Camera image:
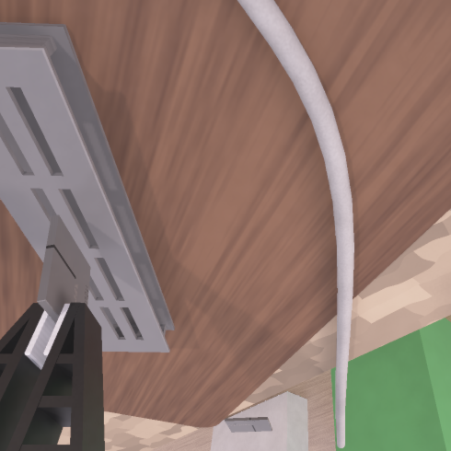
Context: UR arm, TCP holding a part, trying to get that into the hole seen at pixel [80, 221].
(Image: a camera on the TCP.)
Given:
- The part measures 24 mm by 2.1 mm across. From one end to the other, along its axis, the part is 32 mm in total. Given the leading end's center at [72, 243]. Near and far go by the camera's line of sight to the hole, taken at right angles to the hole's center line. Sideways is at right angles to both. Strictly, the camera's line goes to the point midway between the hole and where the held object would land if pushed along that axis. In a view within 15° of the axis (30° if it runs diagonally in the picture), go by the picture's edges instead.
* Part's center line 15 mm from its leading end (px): [68, 278]
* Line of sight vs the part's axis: 46 degrees
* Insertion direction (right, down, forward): [0.00, -0.78, 0.63]
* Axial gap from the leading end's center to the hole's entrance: 5.9 mm
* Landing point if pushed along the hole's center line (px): [78, 230]
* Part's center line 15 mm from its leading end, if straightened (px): [55, 279]
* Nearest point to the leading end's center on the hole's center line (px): [74, 233]
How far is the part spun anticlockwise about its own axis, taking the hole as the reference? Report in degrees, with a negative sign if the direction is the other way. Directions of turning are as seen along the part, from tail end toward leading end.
2
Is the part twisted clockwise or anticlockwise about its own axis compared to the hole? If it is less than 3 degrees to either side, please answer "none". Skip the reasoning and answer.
none
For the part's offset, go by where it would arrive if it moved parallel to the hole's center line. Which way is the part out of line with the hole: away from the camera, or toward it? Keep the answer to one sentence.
It is out of line away from the camera.
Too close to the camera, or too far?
Too far.
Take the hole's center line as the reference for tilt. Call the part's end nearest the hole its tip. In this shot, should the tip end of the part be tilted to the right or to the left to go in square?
It should be tilted to the right.
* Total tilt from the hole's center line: 14 degrees
